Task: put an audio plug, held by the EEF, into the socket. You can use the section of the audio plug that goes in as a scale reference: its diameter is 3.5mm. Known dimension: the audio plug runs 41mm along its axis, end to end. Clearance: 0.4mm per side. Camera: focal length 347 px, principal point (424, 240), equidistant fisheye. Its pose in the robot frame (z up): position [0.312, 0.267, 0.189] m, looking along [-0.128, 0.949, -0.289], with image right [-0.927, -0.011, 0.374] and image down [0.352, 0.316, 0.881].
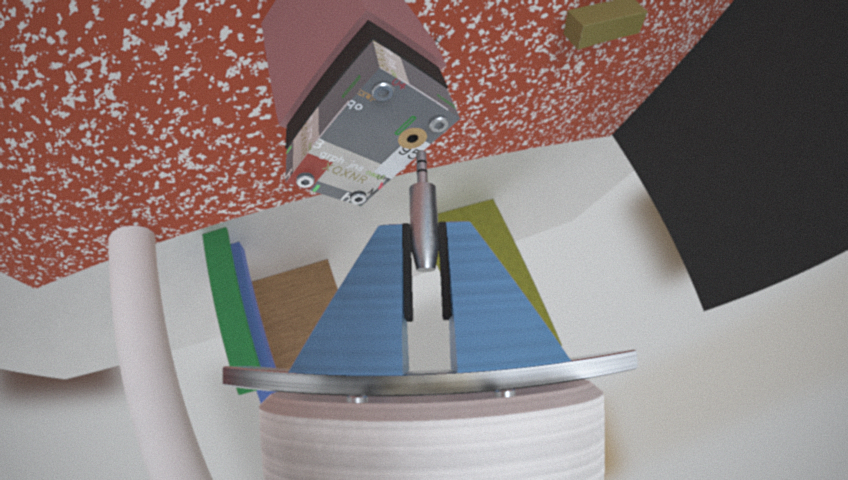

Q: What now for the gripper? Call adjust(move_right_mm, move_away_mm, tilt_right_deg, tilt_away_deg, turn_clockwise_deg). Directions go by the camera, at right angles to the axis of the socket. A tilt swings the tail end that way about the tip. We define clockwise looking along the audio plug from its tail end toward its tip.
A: adjust(-1.5, -2.0, 12, -8, 0)
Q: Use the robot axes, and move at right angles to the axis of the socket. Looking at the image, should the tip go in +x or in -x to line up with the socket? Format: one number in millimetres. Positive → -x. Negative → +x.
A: -1.7
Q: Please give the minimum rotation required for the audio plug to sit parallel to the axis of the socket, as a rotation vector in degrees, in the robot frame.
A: [9, -10, -3]
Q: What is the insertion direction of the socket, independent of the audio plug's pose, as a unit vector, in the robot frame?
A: [-0.16, 0.17, -0.97]
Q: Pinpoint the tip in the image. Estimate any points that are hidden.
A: (421, 151)
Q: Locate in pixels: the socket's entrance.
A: (412, 138)
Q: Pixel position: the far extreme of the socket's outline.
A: (413, 142)
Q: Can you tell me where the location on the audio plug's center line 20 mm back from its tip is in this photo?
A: (423, 205)
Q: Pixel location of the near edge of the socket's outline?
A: (411, 134)
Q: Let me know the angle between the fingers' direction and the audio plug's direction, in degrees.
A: 0.0°
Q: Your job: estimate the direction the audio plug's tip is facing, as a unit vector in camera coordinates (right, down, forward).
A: [-0.04, -0.94, 0.33]
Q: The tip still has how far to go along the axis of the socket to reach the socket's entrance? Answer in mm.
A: 5.3 mm
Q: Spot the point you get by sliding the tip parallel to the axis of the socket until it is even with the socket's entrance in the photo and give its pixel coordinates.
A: (417, 141)
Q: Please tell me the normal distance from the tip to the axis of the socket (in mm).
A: 2.5 mm
